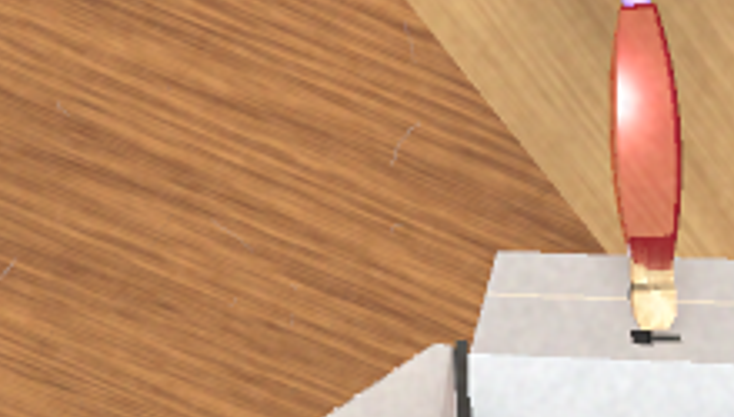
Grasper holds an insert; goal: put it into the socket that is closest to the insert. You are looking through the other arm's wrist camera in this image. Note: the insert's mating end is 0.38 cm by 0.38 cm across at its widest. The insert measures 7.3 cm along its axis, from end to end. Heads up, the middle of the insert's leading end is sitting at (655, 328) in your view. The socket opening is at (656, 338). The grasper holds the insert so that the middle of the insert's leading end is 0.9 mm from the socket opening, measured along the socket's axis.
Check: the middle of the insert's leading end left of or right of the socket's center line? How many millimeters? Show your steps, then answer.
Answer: Leading end at (655, 328), socket at (656, 338)
Gap along the axis ≈ 0.9 mm
Pushed straight in, it lands at (654, 338)
Its miss has a component of 1.4 px left
Scale that way ≈ 11.18 px/mm
Offset = 1.4 / 11.18 = 0.1 mm
Answer: 0.1 mm left
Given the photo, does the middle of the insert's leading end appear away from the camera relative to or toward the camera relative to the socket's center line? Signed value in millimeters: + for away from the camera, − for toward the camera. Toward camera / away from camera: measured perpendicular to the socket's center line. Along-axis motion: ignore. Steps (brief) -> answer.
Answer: Leading end at (655, 328), socket at (656, 338)
Gap along the axis ≈ 0.9 mm
Pushed straight in, it lands at (654, 338)
Its miss has a component of 0.2 px toward the camera
Scale that way ≈ 3.13 px/mm
Offset = 0.2 / 3.13 = 0.1 mm
Answer: -0.1
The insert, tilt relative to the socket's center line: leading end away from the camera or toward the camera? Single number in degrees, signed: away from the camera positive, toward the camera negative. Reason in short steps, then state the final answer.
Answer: If it were straight, the insert would be seen about 74° from end-on
It's seen about 86° from end-on
Its tail end leans 86 - 74 = 12° away from the camera, so its leading end points toward the camera
Answer: -12
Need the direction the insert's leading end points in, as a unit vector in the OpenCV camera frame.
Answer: [0.05, 1.00, -0.02]
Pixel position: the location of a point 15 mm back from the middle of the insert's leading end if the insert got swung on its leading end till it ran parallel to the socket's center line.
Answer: (662, 164)
